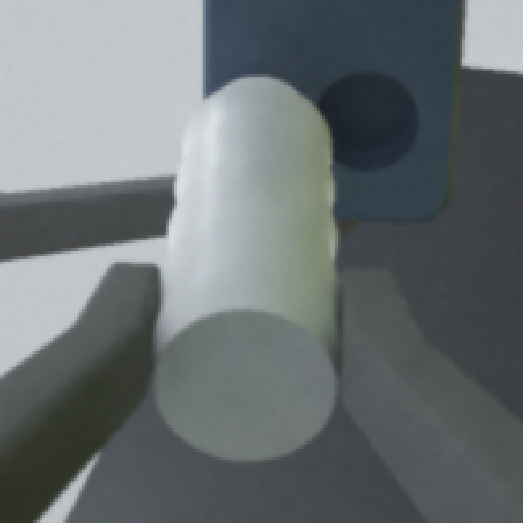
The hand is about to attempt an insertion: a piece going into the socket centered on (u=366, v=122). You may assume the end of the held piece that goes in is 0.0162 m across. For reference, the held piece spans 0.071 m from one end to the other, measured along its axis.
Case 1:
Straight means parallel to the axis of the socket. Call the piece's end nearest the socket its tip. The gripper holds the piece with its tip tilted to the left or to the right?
The tip is tilted to the left.
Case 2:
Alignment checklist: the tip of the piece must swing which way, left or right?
right
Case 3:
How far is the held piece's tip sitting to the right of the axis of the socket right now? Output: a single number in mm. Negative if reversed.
-17
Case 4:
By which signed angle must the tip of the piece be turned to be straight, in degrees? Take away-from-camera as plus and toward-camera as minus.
+6°
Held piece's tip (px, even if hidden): (258, 121)
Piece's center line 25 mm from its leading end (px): (254, 196)
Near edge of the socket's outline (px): (370, 72)
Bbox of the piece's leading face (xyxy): [209, 76, 307, 165]
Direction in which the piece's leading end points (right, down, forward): [0.05, -0.42, 0.90]
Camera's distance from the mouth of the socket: 23.2 cm
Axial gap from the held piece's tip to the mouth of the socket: 1 mm
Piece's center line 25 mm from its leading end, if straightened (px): (248, 179)
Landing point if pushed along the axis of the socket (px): (258, 119)
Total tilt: 6°
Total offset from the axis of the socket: 17 mm
